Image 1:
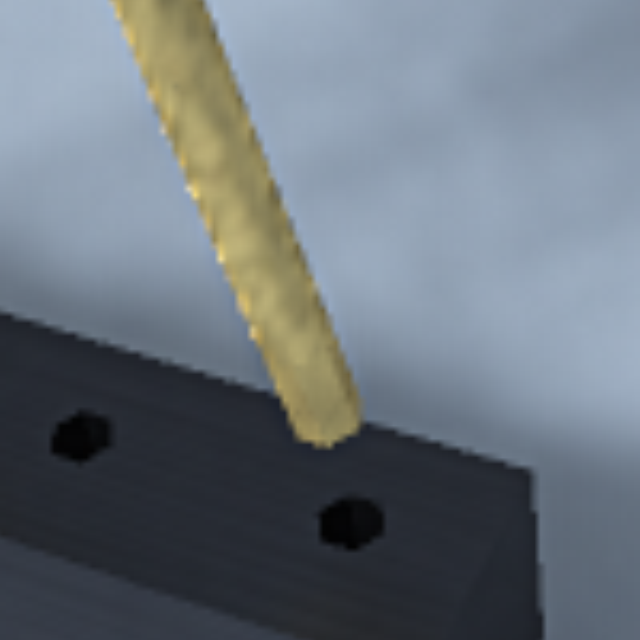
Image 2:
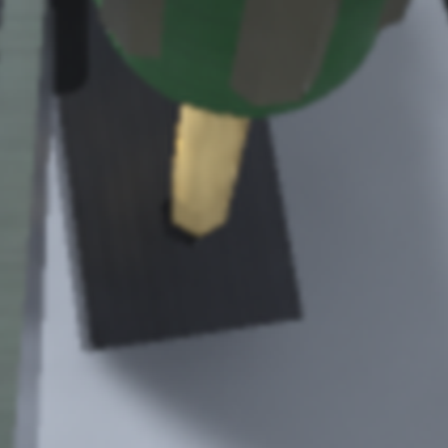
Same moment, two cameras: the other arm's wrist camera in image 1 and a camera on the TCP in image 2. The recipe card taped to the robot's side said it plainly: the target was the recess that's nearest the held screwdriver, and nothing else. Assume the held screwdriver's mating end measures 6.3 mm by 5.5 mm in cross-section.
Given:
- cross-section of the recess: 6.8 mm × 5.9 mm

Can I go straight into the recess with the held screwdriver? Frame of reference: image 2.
Not yet. Swing the held screwdriver's rear end 3° right and 11° down in the image, pivoting on its tip. Twist it 9° counterclockwise, as seen from its rear end. Then guide it straight in.
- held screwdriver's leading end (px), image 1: x=331, y=423
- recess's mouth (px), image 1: x=351, y=522
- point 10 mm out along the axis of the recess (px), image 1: x=338, y=451
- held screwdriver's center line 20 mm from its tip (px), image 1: x=259, y=250
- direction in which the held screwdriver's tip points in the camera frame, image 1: [0.17, 0.70, 0.70]
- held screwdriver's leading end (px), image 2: x=198, y=207
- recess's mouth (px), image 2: x=187, y=216
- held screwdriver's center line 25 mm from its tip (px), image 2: x=210, y=140
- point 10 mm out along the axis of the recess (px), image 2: x=196, y=210
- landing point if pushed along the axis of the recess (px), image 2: x=186, y=215
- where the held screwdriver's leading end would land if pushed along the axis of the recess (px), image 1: x=349, y=522
